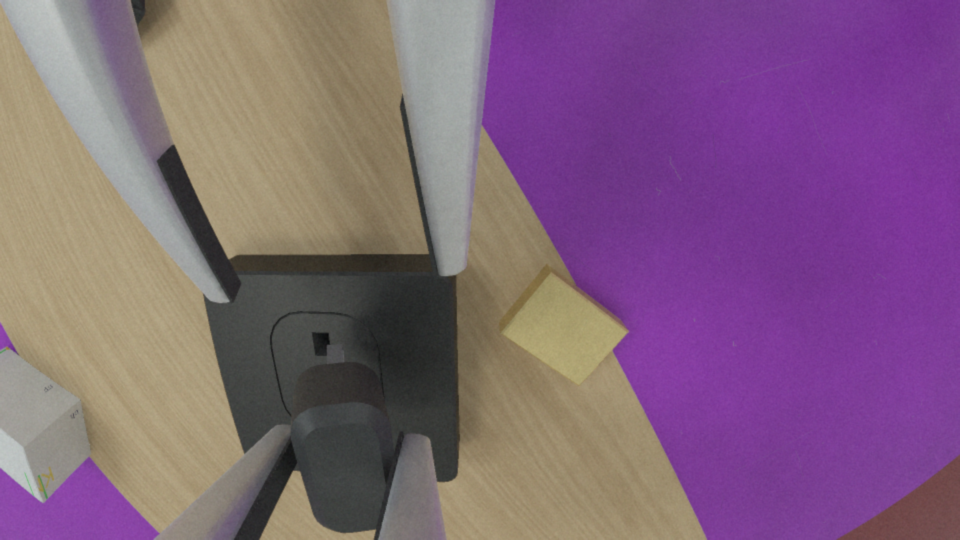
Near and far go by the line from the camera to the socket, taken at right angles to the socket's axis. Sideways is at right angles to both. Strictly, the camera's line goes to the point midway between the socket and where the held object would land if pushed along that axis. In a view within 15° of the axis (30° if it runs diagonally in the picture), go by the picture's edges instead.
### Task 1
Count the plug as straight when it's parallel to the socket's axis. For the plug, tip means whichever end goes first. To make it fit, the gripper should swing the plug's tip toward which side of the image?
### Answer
Right

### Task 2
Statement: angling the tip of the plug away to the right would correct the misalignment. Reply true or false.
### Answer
true

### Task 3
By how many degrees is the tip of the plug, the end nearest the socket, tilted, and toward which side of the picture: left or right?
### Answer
15° to the left

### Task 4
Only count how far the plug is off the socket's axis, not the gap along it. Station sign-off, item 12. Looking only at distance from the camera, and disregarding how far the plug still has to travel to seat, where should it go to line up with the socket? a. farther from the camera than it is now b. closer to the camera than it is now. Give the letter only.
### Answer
a

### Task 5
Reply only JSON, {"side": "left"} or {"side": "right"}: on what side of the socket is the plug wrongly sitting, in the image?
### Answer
{"side": "right"}

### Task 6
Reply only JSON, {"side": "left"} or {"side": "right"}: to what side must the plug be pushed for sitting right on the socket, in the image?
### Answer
{"side": "left"}
